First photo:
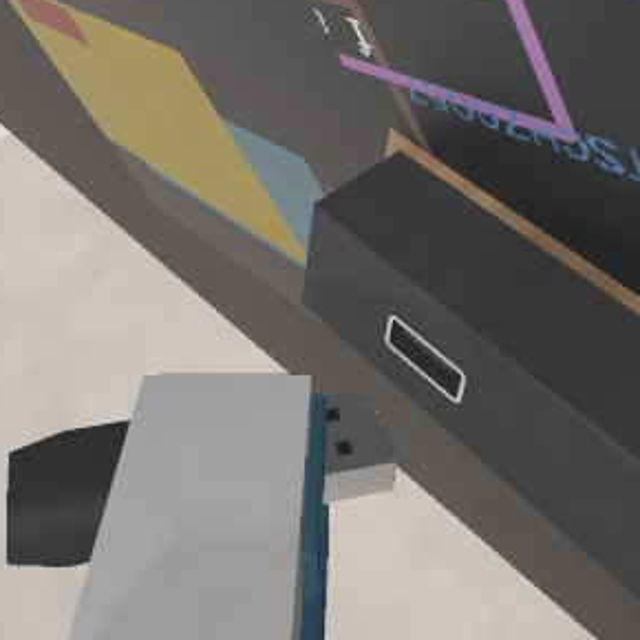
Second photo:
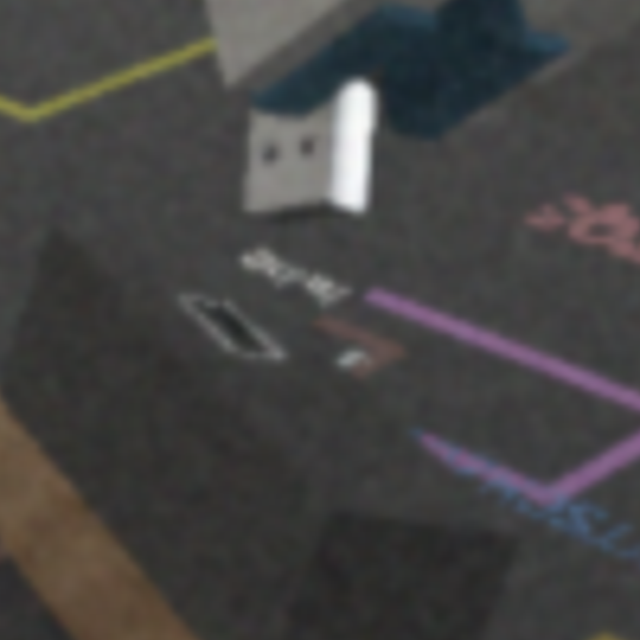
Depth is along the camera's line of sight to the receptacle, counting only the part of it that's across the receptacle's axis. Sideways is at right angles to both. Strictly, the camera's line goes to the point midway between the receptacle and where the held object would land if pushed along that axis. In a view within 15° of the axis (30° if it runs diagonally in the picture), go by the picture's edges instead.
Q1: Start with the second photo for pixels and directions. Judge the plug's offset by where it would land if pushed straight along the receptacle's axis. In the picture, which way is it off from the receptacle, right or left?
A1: right
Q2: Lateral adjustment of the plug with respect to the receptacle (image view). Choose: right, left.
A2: Left
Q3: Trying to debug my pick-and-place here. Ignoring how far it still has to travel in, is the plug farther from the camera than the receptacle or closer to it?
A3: Closer
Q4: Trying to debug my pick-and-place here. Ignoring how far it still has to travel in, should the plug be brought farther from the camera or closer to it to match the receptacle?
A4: Farther
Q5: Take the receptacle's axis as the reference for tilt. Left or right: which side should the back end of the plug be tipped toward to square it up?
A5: Right
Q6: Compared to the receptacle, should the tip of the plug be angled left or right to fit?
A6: Left.
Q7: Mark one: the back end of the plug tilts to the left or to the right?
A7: left
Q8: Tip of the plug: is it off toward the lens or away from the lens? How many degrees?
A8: Toward the lens, 27.0°
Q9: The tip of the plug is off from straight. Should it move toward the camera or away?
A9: away
